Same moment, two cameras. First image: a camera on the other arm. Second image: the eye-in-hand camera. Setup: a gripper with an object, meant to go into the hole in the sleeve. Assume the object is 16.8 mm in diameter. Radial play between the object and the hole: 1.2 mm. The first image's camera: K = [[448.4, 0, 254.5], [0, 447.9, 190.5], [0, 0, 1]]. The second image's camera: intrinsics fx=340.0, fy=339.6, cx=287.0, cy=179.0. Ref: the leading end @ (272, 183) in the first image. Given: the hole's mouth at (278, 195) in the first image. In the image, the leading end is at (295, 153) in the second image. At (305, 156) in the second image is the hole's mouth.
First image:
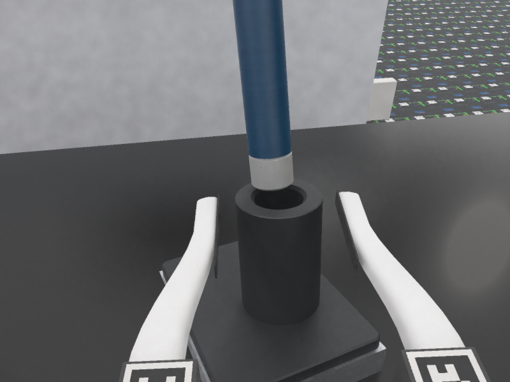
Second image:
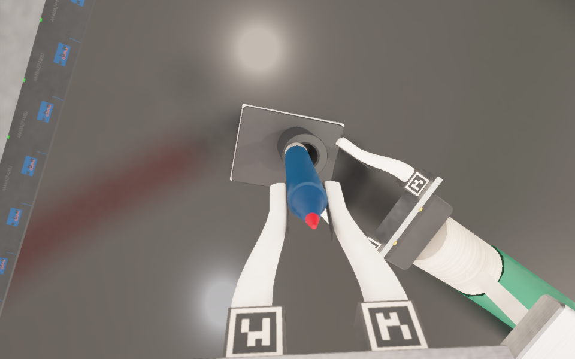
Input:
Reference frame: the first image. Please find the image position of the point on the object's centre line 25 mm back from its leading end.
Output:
(267, 122)

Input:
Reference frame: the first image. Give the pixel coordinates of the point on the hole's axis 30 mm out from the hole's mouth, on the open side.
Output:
(277, 121)

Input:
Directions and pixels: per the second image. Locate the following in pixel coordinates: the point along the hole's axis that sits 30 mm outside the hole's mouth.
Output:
(312, 165)

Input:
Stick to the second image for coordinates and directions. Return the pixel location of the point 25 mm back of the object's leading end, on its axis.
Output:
(297, 160)

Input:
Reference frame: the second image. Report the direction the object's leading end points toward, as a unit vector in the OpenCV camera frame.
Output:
[-0.02, -0.26, 0.97]

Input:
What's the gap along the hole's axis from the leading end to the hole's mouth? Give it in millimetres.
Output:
1.9 mm

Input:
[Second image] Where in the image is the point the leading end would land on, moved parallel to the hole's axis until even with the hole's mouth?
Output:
(295, 153)

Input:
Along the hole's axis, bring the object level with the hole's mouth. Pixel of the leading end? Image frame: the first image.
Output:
(272, 187)

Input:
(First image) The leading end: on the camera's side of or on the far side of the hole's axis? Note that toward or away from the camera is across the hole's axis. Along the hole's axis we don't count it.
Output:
far side

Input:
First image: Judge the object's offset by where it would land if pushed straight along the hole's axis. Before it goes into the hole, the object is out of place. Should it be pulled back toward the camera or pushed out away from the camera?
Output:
Pulled back

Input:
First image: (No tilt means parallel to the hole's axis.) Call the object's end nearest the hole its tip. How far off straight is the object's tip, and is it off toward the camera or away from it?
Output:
3°, toward the camera

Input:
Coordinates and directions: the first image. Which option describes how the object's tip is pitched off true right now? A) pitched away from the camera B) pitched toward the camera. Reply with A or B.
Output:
B

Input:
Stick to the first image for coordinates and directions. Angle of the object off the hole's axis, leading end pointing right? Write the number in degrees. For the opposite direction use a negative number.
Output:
3

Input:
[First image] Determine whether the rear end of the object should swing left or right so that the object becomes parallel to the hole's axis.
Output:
right

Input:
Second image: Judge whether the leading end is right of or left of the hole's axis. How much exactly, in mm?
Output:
7.1 mm left

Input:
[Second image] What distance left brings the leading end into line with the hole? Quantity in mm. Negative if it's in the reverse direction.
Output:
-7.1
